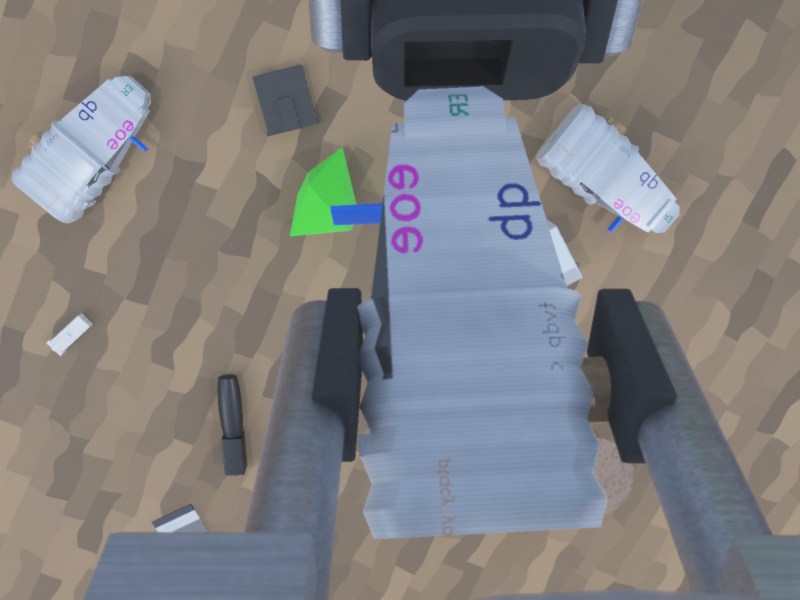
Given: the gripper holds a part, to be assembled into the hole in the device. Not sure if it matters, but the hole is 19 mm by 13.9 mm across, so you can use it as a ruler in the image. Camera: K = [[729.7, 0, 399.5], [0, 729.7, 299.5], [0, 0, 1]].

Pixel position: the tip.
(449, 100)
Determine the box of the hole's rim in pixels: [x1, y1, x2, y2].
[405, 40, 511, 87]
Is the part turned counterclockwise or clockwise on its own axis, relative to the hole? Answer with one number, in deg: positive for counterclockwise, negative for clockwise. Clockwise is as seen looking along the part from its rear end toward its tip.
0
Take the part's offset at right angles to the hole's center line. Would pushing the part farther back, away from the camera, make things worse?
No
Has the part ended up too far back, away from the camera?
No
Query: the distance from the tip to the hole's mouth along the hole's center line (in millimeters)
10.3 mm
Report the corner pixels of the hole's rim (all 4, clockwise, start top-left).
(405, 42), (511, 40), (502, 85), (405, 87)
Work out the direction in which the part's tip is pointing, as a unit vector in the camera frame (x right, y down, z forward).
[-0.05, -0.95, 0.30]
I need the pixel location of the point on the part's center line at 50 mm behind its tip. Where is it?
(472, 379)
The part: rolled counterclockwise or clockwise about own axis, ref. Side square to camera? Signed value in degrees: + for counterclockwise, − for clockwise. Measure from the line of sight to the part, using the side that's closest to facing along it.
-6
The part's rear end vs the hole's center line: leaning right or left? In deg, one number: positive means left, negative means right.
-2
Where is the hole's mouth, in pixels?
(455, 65)
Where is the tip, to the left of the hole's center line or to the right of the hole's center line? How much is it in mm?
Left, 1.4 mm
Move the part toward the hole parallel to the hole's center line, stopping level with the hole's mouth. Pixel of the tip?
(447, 50)
